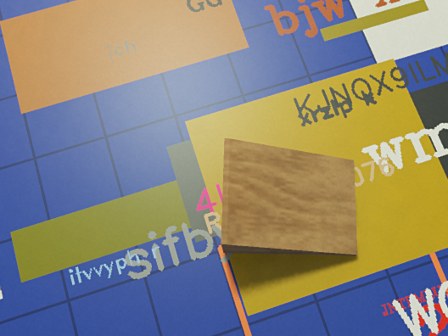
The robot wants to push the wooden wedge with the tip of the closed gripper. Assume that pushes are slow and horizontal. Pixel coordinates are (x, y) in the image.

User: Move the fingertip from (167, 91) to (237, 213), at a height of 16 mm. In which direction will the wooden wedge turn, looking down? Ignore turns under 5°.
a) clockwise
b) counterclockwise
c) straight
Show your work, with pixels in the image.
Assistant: In the image, it goes mostly down.
The center of mass is at (273, 201). Projected to the push's height, it's at (275, 197).
The push's line passes left of the center of mass.
Pushing down, left of the center of mass, turns it counterclockwise.
Answer: b
